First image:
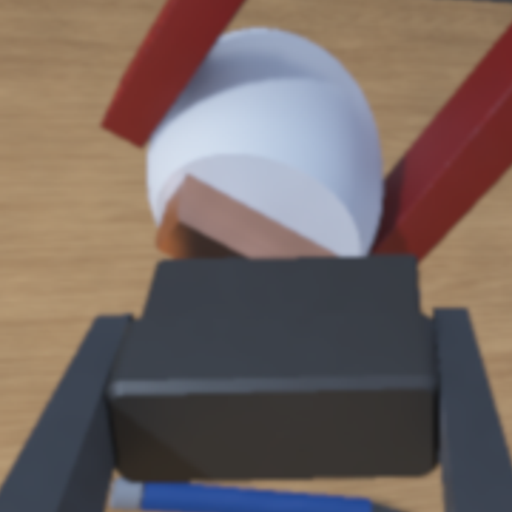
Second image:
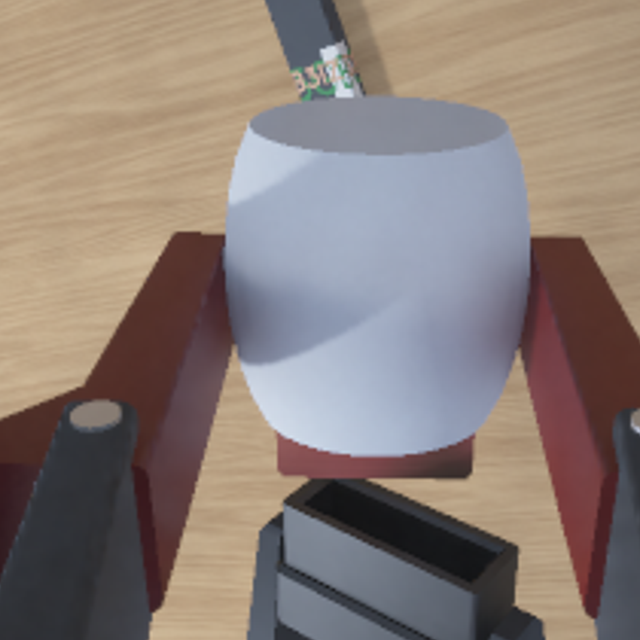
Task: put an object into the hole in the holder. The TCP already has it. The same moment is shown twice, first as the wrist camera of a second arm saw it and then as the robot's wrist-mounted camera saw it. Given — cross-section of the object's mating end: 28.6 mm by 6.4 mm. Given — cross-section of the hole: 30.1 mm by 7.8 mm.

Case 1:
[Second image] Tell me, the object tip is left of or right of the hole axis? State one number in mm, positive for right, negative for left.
-3.5
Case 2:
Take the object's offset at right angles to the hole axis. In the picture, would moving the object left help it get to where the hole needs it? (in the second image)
No
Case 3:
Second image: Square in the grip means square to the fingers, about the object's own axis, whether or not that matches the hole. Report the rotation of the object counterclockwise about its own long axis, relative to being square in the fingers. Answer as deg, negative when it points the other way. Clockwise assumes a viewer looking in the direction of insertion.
0
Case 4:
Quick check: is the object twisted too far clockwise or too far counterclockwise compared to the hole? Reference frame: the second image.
counterclockwise
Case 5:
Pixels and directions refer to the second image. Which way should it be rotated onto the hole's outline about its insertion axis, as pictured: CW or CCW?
CW
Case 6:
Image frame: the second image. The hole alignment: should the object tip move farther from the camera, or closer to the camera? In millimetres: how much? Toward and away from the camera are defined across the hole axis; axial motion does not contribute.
5.4 mm closer
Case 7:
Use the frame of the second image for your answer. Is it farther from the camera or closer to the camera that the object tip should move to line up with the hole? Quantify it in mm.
5.4 mm closer
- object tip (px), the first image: [251, 278]
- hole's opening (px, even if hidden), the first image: [289, 294]
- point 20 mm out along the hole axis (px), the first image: [298, 206]
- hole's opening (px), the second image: [397, 523]
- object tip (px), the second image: [375, 466]
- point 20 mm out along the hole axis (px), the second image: [400, 409]
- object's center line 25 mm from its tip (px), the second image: [376, 318]
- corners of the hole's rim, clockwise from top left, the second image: [302, 500], [333, 475], [498, 549], [470, 579]
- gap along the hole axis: 6.5 mm
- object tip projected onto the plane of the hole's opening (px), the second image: [374, 501]
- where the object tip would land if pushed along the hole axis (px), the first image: [246, 310]
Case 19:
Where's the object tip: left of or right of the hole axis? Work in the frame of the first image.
left
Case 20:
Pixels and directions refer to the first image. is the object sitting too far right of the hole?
no
